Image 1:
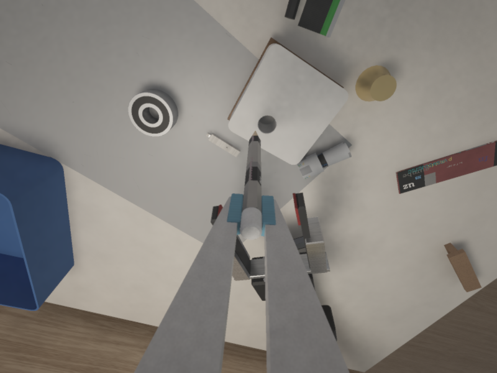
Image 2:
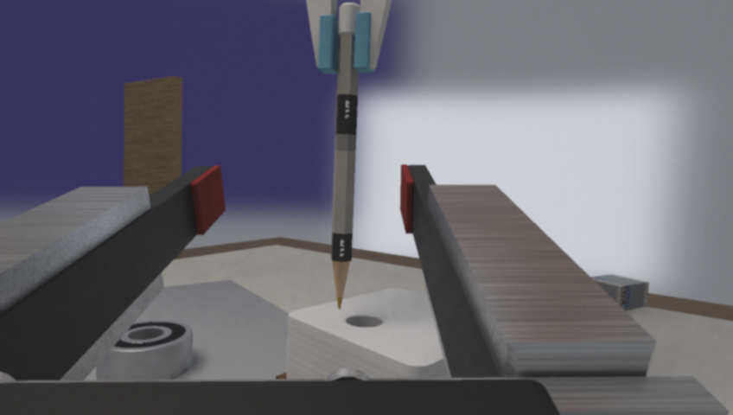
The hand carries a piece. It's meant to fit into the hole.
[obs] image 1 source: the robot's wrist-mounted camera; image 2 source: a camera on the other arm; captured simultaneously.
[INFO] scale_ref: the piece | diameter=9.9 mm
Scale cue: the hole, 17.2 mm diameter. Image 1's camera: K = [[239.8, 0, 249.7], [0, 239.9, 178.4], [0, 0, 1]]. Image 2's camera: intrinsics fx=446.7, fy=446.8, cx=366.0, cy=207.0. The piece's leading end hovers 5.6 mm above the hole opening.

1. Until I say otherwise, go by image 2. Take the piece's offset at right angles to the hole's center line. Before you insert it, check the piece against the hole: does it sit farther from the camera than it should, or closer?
Closer
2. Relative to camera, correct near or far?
Far
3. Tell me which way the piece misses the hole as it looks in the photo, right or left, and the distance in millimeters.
Left, 12 millimeters
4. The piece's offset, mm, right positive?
-12 mm
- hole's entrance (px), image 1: (267, 124)
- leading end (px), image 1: (255, 131)
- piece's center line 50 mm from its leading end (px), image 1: (254, 153)
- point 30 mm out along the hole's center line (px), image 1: (268, 136)
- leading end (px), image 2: (339, 308)
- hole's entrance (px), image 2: (364, 320)
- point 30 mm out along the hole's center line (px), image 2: (367, 256)
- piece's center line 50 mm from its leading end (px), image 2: (343, 199)
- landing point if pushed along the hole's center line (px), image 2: (338, 320)
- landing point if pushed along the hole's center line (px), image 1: (255, 129)
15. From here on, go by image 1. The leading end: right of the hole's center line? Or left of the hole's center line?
left
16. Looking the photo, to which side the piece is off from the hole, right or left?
Left
